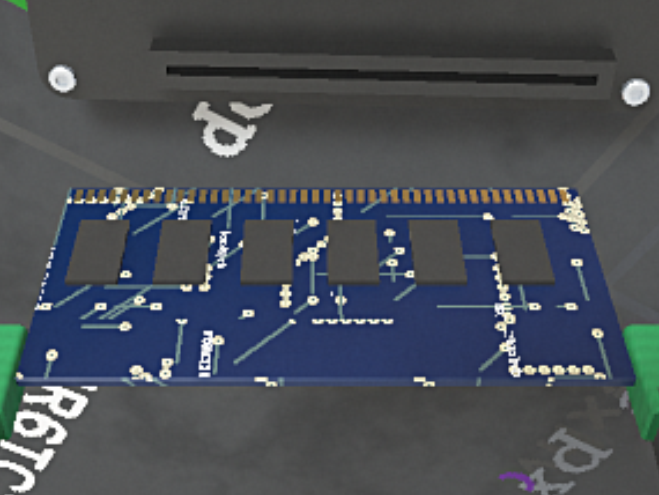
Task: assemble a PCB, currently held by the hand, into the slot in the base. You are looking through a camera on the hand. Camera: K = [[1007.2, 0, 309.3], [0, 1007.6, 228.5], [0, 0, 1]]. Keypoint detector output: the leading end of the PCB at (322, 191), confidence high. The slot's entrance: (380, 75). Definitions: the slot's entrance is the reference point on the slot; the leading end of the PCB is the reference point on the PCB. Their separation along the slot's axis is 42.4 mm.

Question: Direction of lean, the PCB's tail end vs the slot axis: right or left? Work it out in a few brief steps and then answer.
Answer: Leading end at (322, 191)
30 mm back along its center line: (324, 312)
If it were straight, that would be at (317, 301)
The difference has a component of 6.9 px right
At about 6.39 px/mm, that's 6.9 / 6.39 = 1.1 mm
Its tail end leans asin(1.1 / 30) = 2° that way, so its leading end points left
Final answer: right
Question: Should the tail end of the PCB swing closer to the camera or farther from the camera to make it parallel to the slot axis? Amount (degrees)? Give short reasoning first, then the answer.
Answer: Leading end at (322, 191)
30 mm back along its center line: (324, 312)
If it were straight, that would be at (317, 301)
The difference has a component of 11.3 px farther from the camera
At about 4.83 px/mm, that's 11.3 / 4.83 = 2.3 mm
Its tail end leans asin(2.3 / 30) = 4° that way, so its leading end points closer to the camera
Final answer: closer, 4°
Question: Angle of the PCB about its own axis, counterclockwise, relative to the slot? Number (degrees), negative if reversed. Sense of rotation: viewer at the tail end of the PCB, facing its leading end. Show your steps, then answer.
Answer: Across its leading end, its midline runs from (82, 191) to (562, 191)
Matched to the slot, that would run from (82, 190) to (562, 192)
So it's rolled about 0°
Final answer: 0
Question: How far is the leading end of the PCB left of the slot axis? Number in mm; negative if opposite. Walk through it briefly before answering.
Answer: Leading end at (322, 191), slot at (380, 75)
Gap along the axis ≈ 42.4 mm
Pushed straight in, it lands at (328, 78)
Its miss has a component of 52.3 px left
Scale that way ≈ 4.71 px/mm
Offset = 52.3 / 4.71 = 11.1 mm
Final answer: +11.1
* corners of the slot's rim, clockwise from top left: (173, 65), (591, 75), (589, 85), (173, 75)
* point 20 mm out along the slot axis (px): (382, 123)
